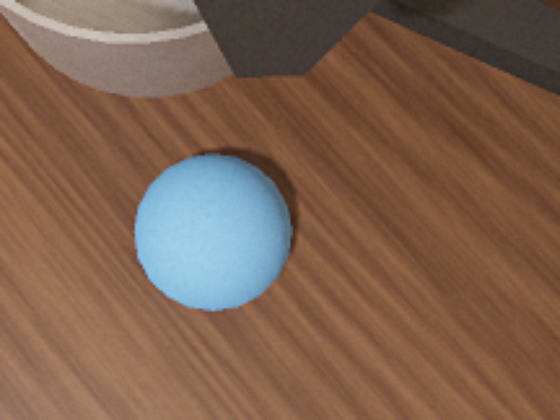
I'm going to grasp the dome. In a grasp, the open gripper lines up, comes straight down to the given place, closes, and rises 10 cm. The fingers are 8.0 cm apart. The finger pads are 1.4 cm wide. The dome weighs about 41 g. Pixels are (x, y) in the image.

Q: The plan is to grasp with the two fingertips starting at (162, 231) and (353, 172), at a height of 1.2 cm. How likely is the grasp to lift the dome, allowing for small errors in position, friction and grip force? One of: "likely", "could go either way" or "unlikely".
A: unlikely
